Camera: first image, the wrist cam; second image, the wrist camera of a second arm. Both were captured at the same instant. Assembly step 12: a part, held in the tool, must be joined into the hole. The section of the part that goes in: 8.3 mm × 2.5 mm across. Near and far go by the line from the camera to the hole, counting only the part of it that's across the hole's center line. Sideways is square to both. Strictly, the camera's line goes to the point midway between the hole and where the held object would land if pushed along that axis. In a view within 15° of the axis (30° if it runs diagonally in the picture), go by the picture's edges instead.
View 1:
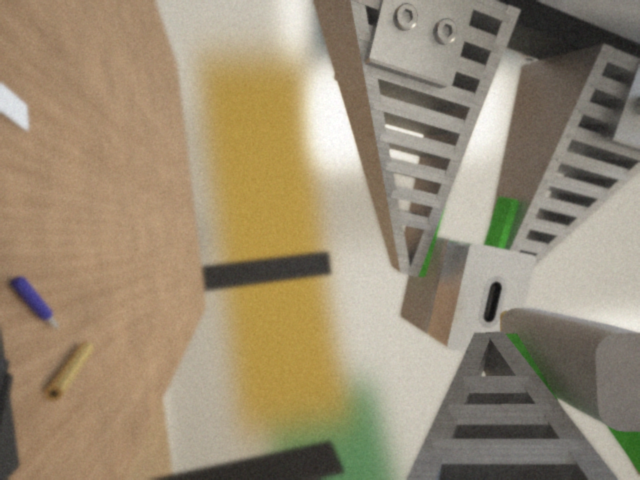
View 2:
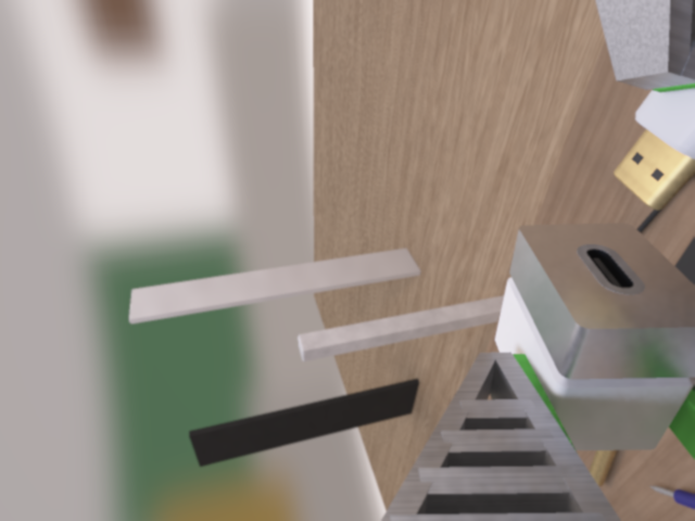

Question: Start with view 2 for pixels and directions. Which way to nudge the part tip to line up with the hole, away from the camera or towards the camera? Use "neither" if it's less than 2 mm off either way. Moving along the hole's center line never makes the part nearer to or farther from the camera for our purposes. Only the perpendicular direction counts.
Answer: towards

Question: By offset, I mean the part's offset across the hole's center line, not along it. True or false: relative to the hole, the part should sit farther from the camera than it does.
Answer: False

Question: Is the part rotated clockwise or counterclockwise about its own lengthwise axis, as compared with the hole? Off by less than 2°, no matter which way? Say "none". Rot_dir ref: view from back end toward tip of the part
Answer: counterclockwise
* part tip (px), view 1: (506, 332)
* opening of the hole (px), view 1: (492, 302)
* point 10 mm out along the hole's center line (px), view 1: (527, 315)
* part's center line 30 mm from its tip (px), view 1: (615, 375)
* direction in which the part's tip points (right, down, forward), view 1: [0.03, 0.06, 1.00]
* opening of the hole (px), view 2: (608, 267)
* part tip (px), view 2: (635, 190)
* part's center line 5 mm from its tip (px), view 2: (665, 155)
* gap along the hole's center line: 0.009 m
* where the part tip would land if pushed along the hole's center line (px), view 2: (614, 250)
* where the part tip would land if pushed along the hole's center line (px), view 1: (477, 319)

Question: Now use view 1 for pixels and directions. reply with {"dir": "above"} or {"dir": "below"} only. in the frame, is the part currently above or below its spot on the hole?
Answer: {"dir": "below"}
